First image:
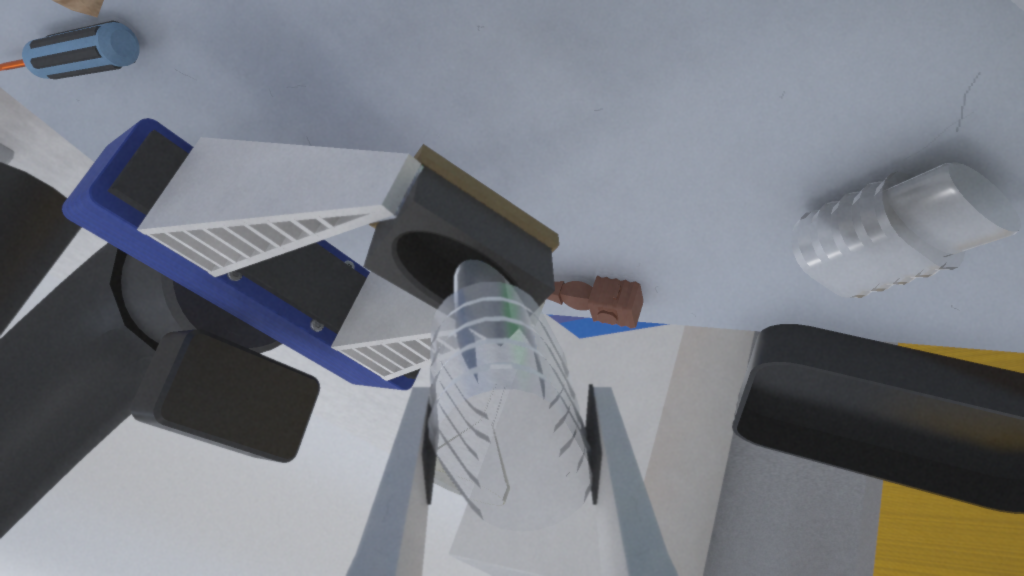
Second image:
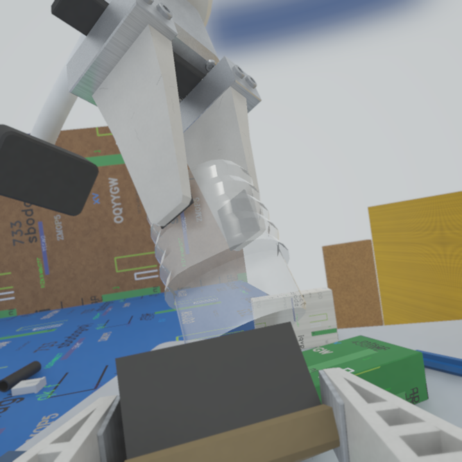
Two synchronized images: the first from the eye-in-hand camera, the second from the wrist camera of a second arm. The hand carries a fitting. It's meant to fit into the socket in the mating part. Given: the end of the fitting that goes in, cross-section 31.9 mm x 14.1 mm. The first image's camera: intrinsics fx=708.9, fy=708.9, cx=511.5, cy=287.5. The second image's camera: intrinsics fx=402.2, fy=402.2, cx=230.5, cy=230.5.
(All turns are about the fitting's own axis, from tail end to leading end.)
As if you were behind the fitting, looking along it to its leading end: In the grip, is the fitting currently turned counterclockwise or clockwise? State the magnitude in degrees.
25° counterclockwise

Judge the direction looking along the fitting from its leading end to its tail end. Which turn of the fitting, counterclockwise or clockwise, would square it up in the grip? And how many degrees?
25° counterclockwise

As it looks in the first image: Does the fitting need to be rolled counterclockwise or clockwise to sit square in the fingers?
Clockwise
